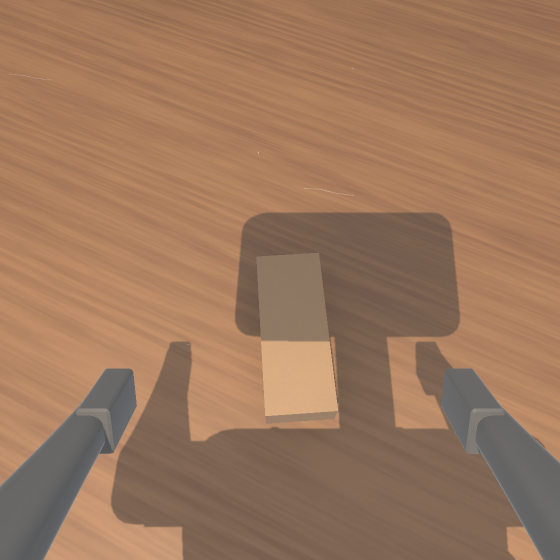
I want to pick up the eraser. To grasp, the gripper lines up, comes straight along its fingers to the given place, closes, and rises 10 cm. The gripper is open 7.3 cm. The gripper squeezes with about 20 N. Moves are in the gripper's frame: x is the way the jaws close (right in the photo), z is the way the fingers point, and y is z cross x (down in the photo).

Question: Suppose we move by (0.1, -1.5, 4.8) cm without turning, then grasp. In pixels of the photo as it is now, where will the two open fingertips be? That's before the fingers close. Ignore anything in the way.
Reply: (176, 269) and (404, 269)

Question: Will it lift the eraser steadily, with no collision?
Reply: No

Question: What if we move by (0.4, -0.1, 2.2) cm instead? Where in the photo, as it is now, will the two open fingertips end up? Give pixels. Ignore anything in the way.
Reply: (170, 342) and (431, 342)
